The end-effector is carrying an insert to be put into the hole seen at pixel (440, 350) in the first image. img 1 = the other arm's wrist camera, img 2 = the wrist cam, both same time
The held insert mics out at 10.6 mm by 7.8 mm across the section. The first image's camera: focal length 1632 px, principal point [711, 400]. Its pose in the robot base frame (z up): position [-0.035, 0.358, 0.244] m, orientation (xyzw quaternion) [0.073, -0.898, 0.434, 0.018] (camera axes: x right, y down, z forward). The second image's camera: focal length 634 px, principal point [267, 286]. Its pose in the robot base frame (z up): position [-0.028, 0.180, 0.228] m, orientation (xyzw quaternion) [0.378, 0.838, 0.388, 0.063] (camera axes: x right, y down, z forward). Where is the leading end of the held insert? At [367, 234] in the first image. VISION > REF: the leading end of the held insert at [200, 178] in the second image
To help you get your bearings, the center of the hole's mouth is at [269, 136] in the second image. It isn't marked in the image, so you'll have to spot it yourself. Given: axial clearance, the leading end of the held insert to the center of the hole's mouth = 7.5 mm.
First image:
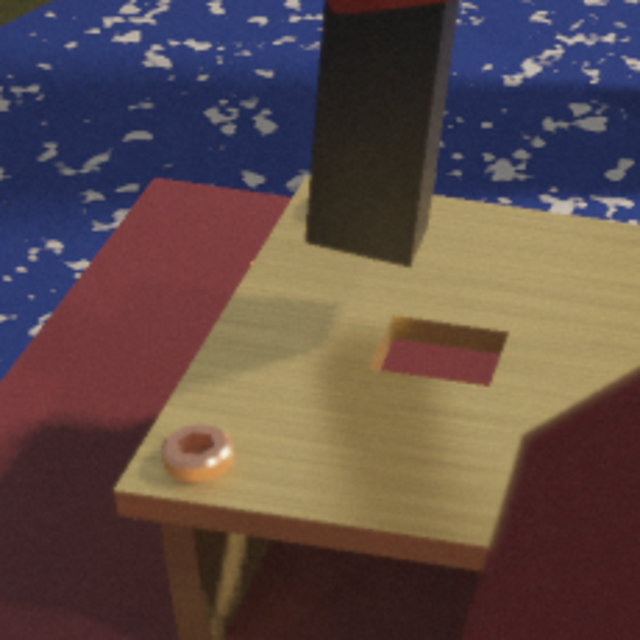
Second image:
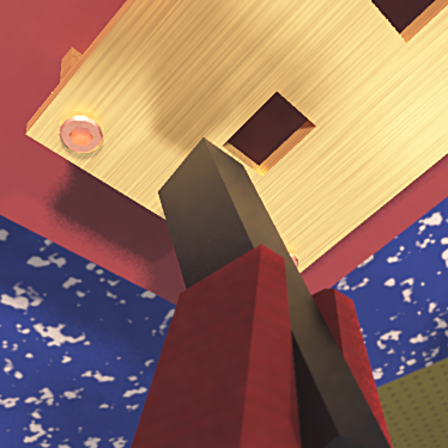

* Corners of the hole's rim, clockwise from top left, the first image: [393, 314], [509, 332], [489, 386], [368, 368]

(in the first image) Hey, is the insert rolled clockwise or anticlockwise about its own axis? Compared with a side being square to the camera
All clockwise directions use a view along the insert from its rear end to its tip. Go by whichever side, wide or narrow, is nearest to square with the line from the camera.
Clockwise
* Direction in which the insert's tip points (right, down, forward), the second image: [-0.28, -0.62, 0.73]
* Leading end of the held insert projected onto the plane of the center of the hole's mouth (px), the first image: [370, 295]

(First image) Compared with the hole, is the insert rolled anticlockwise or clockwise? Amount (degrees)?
2° anticlockwise

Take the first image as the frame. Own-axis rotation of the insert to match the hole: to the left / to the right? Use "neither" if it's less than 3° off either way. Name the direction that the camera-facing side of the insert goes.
neither
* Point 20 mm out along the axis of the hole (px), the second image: [297, 215]
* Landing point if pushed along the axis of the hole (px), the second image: [195, 150]

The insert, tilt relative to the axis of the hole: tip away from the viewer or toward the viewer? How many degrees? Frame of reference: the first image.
2° away
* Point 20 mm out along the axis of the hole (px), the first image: [438, 177]
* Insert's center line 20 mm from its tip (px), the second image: [233, 258]
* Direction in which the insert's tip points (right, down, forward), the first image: [-0.22, 0.75, 0.62]
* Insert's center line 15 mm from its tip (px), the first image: [381, 105]

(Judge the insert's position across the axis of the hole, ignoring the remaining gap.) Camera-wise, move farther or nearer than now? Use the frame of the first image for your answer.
Nearer

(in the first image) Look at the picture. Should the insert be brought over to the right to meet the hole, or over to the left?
right

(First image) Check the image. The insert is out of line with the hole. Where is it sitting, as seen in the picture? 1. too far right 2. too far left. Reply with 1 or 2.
2

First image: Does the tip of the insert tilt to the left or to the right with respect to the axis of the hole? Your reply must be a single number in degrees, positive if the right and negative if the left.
-7

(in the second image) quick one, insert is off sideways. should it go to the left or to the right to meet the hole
to the right

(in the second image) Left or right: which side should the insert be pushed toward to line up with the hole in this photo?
right
